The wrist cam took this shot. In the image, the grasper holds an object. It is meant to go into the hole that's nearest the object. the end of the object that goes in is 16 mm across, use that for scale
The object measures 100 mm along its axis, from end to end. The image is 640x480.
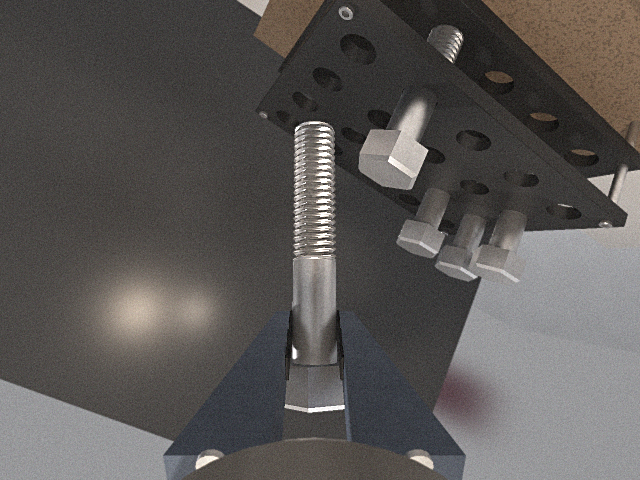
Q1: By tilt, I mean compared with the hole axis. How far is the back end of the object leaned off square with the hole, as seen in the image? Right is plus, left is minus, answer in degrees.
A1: 24.6°

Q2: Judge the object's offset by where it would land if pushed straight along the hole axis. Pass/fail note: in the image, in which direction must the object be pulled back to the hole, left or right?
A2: Right

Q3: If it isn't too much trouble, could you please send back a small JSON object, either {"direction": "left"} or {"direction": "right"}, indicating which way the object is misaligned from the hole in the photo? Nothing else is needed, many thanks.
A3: {"direction": "left"}

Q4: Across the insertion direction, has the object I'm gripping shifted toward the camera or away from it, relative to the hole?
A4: It has shifted away from the camera.
